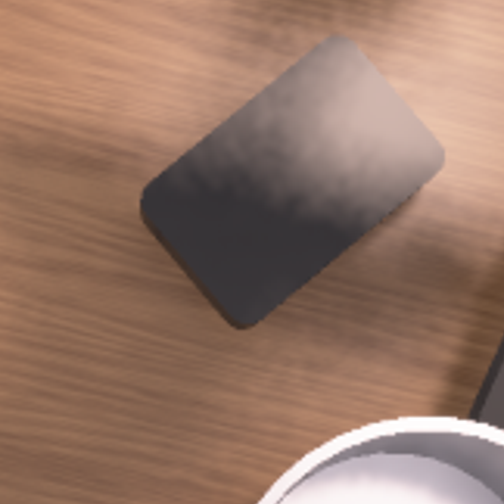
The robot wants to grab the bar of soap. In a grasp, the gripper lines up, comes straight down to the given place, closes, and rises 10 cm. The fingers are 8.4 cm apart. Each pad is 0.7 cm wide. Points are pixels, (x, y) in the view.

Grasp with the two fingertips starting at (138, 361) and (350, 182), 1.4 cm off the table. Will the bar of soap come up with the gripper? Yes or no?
No
